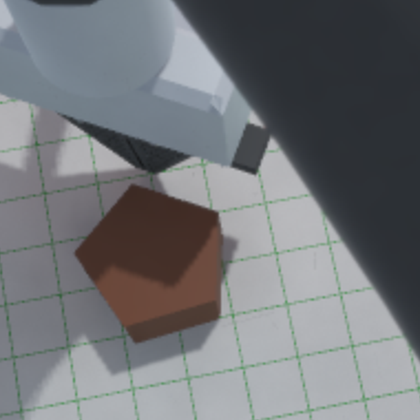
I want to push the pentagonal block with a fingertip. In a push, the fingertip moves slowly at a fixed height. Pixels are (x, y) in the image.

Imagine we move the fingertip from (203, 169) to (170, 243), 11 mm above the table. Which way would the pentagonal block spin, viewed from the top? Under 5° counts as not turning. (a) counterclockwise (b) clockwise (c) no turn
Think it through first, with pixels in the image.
In the image, it goes mostly down.
The center of mass is at (157, 265).
The push's line passes through the center of mass.
Pushing down, through the center of mass, slides it with almost no turn.
Answer: c
